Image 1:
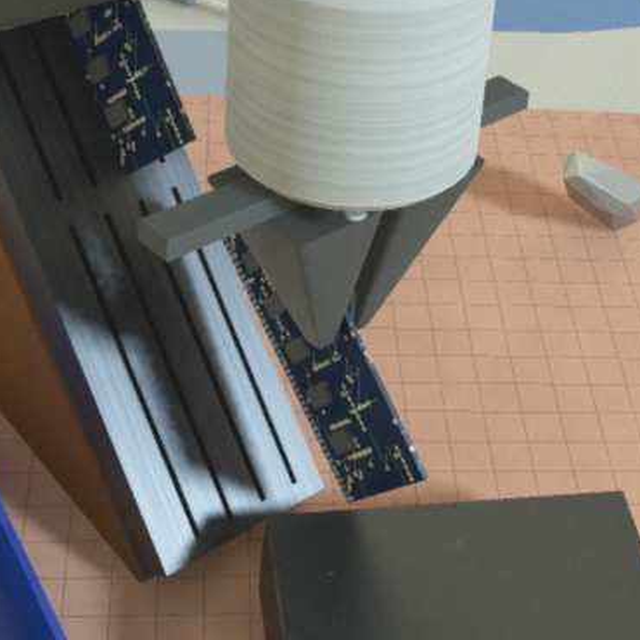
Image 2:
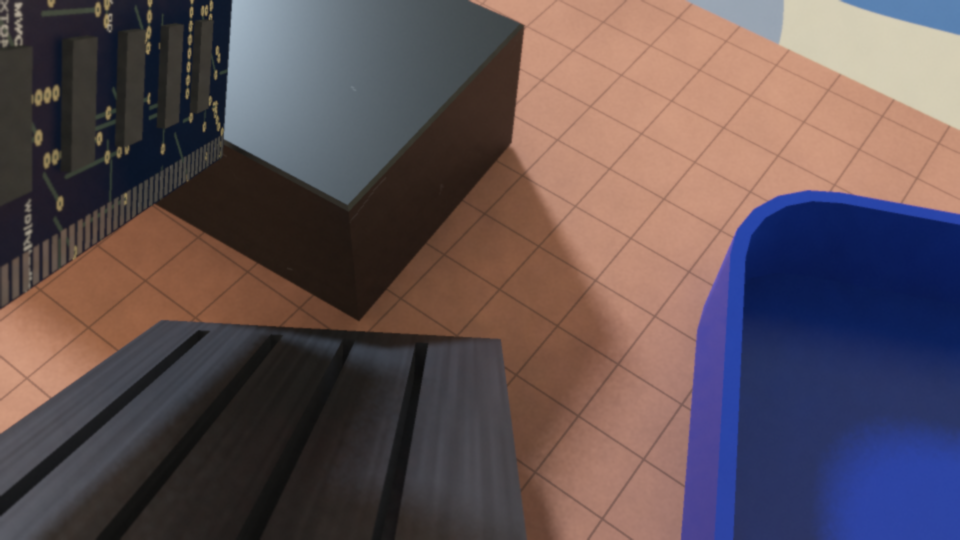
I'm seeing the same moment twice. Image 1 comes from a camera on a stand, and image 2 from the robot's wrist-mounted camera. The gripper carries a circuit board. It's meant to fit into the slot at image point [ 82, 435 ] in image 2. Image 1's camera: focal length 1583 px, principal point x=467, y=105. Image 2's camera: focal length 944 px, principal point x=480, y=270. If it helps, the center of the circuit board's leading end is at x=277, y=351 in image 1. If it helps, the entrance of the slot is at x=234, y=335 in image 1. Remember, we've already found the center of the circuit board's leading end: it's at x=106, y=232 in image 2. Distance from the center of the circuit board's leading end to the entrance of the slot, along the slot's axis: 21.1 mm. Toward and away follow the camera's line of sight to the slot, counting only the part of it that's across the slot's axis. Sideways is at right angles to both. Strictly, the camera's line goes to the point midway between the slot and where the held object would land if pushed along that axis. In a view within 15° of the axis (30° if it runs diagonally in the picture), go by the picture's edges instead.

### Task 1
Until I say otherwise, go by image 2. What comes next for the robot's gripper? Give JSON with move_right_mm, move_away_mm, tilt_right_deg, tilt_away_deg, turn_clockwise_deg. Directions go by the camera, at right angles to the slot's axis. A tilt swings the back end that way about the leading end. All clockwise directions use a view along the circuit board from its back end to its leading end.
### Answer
{"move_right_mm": -2.7, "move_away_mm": -7.3, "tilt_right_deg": -2, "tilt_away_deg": 8, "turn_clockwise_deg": 0}
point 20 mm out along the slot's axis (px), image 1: x=264, y=326
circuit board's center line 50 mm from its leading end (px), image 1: x=344, y=313
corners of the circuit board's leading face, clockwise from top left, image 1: x=207, y=211, x=212, y=209, x=348, y=493, x=343, y=495
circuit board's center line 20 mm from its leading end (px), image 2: x=111, y=52
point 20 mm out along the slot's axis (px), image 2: x=79, y=253
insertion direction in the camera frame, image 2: [-0.06, 0.98, 0.17]
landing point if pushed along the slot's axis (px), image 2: x=107, y=412
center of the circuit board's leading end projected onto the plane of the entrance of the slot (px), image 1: x=244, y=359
